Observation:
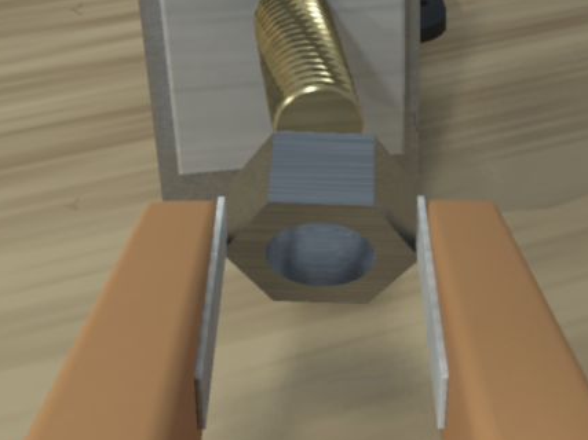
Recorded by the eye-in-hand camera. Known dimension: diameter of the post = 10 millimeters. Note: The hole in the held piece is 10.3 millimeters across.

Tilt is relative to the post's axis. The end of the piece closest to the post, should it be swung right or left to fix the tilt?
It should be swung left.
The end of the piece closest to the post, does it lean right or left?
It leans right.
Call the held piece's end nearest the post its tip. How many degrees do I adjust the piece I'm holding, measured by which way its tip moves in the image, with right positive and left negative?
-13°
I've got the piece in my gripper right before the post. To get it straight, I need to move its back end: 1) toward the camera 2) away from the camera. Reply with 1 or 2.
1
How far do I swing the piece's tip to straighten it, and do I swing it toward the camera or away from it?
18°, away from the camera
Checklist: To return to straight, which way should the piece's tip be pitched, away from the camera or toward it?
The tip should be pitched 18° away from the camera.
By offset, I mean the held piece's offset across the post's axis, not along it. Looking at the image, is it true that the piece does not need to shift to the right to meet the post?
No
